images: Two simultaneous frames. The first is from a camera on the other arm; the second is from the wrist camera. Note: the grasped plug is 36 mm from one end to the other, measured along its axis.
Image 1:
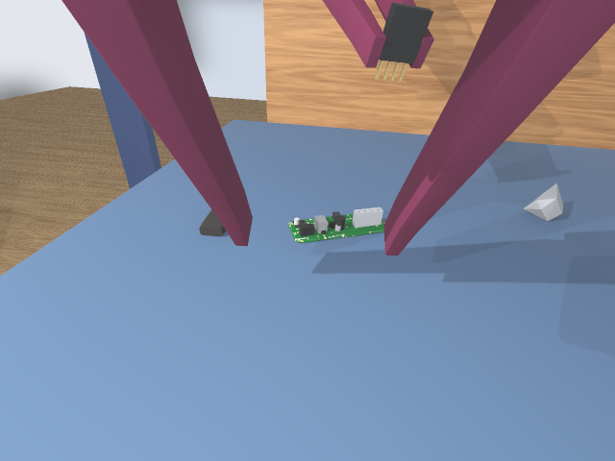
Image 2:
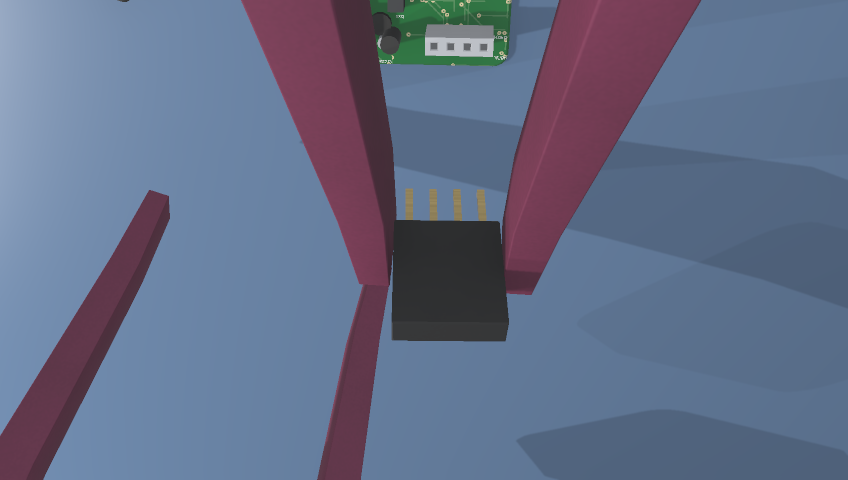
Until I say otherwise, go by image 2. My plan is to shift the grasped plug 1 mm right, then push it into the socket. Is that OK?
Not yet. Tilt the grasped plug's back end 4 degrees left and 15 degrees toward the camera, pivoting on its tip. Roll it 2 degrees counterclockwise, as seen from its back end. Then make that move, and push it straight in.
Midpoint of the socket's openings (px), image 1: (368, 210)
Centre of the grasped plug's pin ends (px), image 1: (387, 80)
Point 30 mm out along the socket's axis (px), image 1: (374, 172)
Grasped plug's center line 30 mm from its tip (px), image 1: (408, 21)
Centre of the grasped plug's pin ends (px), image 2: (444, 191)
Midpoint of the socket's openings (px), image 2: (459, 47)
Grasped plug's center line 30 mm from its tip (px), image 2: (448, 305)
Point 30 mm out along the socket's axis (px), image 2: (456, 86)
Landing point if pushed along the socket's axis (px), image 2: (456, 45)
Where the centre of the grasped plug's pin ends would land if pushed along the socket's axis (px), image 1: (367, 210)

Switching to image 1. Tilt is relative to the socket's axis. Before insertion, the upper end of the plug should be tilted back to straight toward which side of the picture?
Left
